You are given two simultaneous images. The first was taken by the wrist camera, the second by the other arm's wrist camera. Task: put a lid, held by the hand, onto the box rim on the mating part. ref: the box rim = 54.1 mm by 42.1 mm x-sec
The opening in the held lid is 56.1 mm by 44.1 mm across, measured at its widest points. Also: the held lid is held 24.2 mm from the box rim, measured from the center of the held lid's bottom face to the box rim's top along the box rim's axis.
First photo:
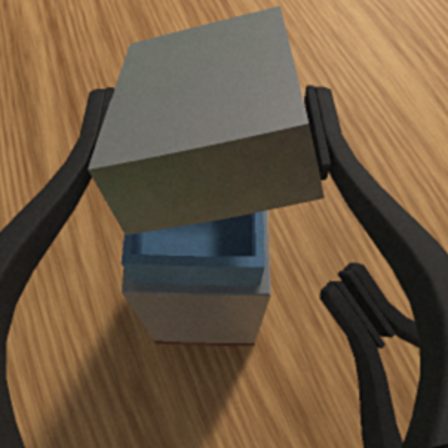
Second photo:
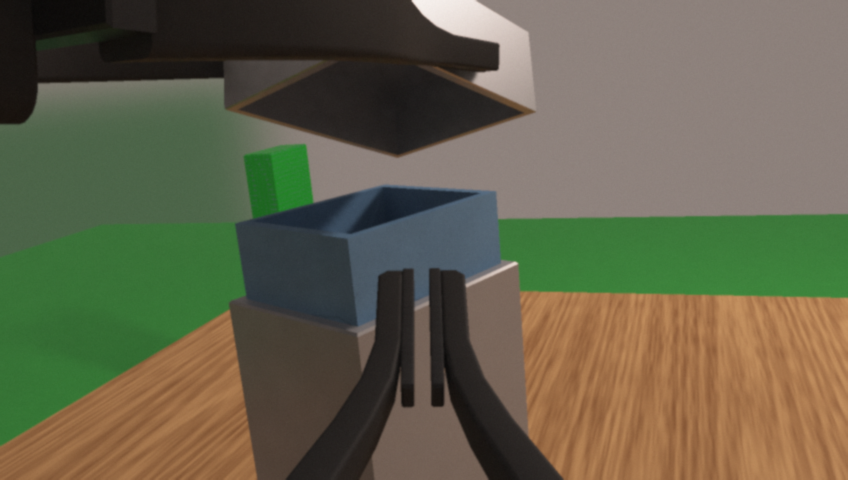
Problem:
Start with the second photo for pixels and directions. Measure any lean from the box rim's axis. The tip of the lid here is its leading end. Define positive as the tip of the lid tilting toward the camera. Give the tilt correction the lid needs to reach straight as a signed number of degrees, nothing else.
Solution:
-24.6

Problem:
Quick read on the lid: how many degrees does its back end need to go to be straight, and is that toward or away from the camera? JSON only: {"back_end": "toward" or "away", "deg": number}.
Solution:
{"back_end": "toward", "deg": 24.6}

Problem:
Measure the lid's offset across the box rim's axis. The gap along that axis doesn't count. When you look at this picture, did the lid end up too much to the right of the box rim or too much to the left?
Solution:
right

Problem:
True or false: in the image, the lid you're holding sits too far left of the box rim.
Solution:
False

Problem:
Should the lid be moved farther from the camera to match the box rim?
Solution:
Yes

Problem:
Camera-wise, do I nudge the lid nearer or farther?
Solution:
farther

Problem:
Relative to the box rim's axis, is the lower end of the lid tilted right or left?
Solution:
Left

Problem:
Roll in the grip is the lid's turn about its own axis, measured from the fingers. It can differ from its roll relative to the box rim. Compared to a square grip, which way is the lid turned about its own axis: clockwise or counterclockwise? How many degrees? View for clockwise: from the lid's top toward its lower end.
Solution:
Clockwise, 1.7°

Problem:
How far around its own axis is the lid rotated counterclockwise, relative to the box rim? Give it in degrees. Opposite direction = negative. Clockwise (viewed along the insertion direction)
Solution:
3.1

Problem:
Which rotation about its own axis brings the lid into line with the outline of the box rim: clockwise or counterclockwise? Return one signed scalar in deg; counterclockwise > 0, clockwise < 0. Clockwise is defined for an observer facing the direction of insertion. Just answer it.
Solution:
-3.1

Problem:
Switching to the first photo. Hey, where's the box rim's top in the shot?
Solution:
(195, 185)

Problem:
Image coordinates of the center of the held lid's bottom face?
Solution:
(222, 141)

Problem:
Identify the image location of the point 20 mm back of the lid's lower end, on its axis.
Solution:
(201, 81)

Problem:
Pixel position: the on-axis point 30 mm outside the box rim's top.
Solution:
(190, 134)

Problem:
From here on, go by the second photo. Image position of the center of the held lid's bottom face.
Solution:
(387, 111)

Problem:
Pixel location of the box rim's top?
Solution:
(369, 206)

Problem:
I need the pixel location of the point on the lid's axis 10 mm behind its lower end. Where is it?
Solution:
(384, 73)

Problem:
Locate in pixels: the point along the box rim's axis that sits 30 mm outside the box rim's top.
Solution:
(356, 89)

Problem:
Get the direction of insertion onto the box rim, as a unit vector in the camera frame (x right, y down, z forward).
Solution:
[0.09, 0.97, 0.24]

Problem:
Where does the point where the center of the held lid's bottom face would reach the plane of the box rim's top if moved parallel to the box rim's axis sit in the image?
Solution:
(396, 207)

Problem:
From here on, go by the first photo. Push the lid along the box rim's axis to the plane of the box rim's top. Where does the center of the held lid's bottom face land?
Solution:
(222, 181)
